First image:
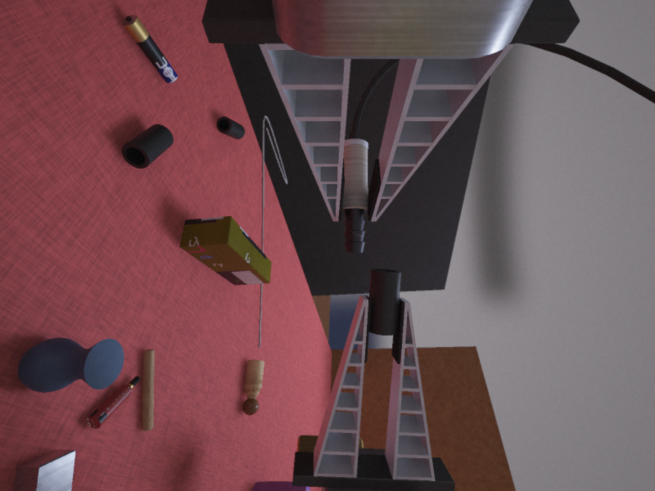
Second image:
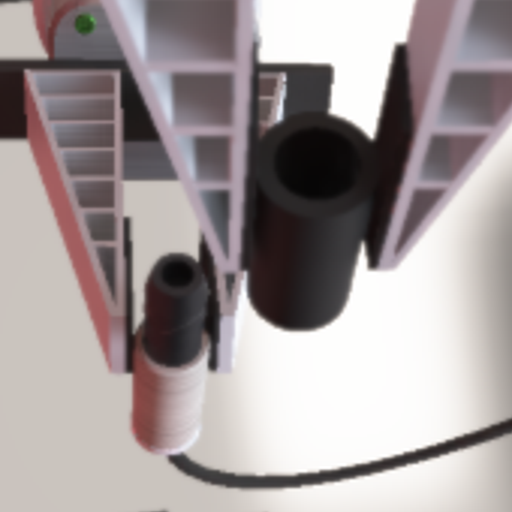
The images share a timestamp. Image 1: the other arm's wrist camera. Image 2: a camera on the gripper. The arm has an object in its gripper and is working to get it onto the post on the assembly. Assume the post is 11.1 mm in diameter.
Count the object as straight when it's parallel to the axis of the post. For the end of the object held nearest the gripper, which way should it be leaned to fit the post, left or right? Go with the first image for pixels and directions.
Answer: right
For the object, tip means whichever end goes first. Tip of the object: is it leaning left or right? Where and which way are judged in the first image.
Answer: Right.
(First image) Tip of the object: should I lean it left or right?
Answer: Left.
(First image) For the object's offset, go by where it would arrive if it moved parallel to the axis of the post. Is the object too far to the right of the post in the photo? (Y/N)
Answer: Y
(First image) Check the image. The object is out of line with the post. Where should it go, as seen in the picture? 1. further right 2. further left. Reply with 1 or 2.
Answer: 2
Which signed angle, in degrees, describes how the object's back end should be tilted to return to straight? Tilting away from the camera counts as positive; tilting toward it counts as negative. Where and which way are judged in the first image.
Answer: -3°
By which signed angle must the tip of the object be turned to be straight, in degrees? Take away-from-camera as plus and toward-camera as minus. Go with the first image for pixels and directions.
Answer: +3°
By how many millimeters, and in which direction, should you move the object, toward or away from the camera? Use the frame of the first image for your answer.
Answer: 11.2 mm toward the camera
